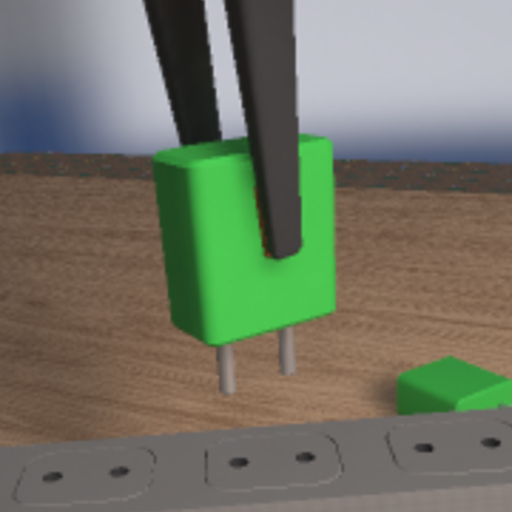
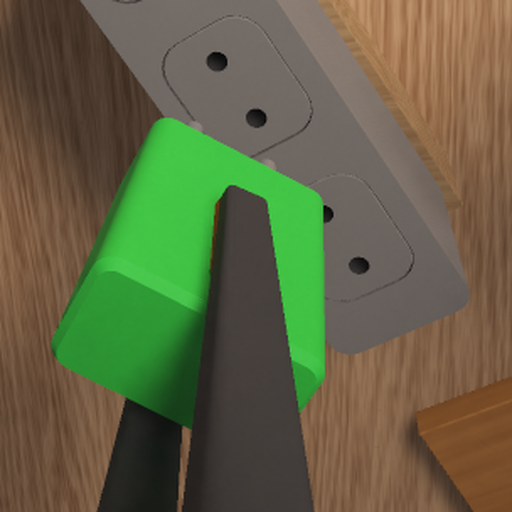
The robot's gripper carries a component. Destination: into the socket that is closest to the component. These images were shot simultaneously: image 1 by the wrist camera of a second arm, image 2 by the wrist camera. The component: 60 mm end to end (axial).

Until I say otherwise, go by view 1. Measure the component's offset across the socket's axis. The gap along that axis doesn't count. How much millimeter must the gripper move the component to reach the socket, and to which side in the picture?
2.2 mm to the right
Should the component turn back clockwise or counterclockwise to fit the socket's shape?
clockwise
